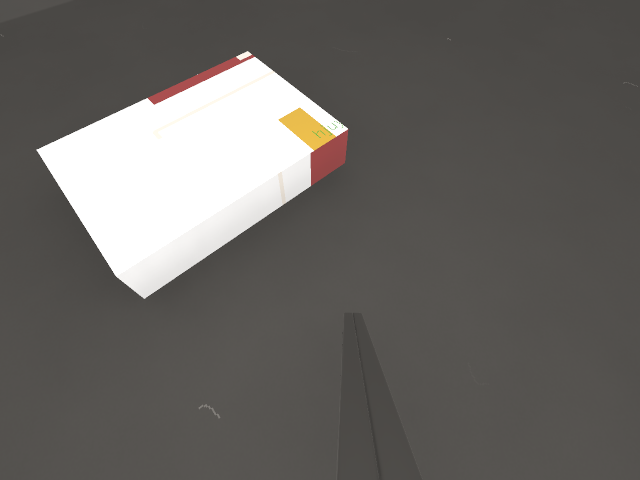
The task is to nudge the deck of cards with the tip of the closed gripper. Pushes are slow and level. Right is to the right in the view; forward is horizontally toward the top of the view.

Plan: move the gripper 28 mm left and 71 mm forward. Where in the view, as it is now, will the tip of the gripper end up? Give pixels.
(277, 151)

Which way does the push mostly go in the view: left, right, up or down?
up

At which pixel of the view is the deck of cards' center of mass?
(203, 156)

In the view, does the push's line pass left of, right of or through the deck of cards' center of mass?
Right of it

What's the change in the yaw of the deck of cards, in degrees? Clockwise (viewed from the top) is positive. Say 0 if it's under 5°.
-15
